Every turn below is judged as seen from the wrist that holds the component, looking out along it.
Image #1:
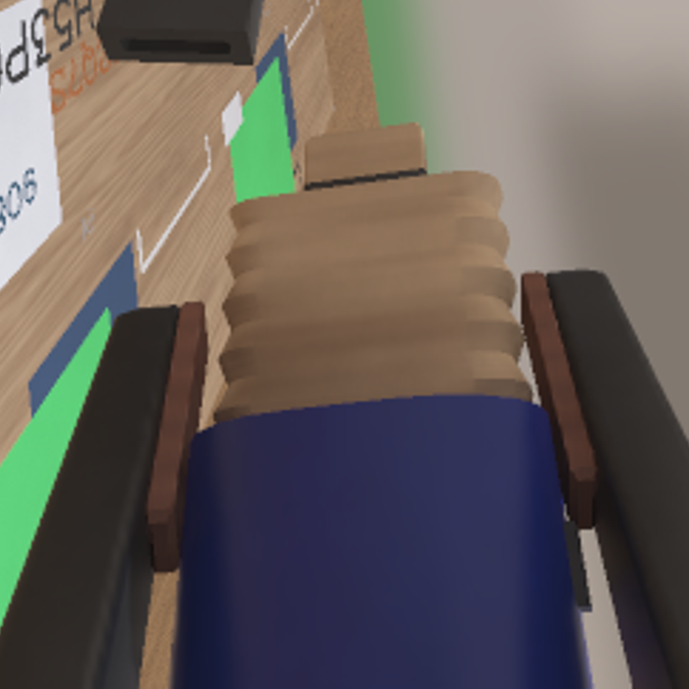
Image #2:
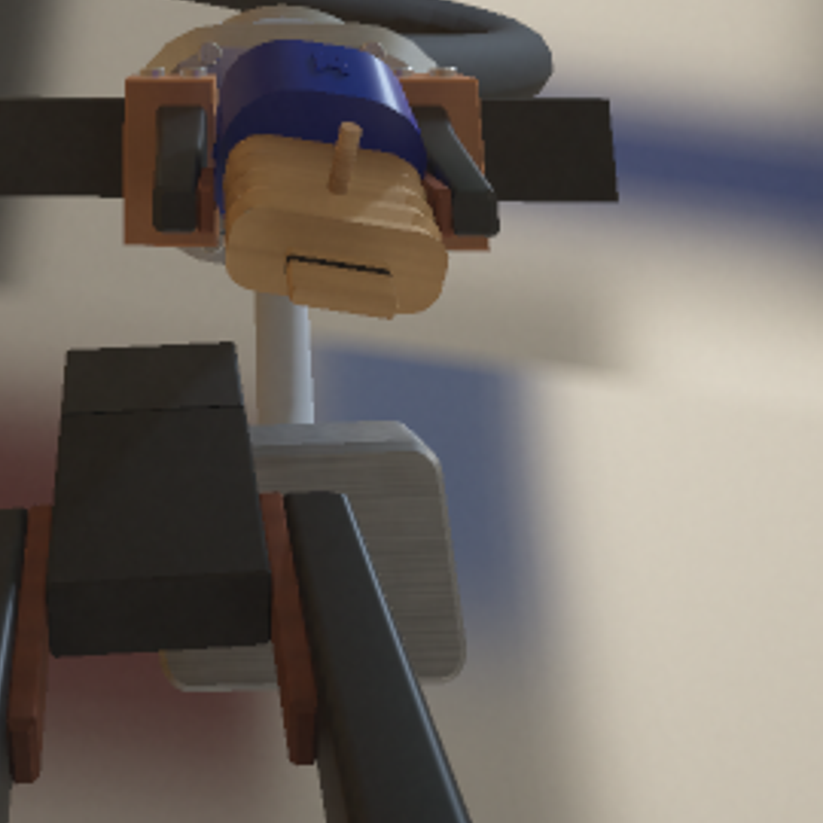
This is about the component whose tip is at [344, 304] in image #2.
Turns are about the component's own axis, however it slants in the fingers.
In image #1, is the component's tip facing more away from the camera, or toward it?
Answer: Away

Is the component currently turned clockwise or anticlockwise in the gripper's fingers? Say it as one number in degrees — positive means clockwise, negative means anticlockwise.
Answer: -10
